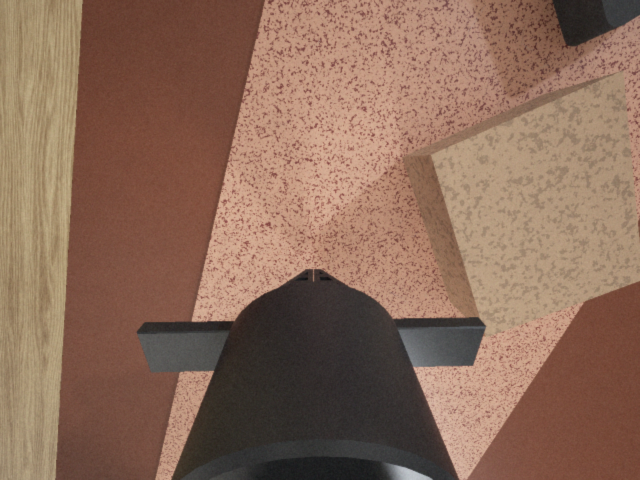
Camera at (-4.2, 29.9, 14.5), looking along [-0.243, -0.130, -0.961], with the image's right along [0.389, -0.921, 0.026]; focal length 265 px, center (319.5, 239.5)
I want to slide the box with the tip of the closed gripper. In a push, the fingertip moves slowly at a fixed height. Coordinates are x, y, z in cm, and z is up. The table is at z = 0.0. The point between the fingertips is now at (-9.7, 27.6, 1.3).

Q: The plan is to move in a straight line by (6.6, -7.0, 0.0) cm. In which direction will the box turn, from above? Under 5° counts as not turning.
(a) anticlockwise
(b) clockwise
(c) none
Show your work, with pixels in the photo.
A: The push goes from (313, 280) to (489, 218).
In the photo, it goes mostly right.
The center of mass is at (515, 214). Projected to the push's height, it's at (507, 212).
The push's line passes through the center of mass.
Pushing right, through the center of mass, slides it with almost no turn.
Answer: c

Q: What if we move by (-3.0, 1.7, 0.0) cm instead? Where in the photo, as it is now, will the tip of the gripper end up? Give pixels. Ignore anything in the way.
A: (265, 315)

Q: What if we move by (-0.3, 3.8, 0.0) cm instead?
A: (244, 258)

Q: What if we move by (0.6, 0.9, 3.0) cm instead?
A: (299, 289)
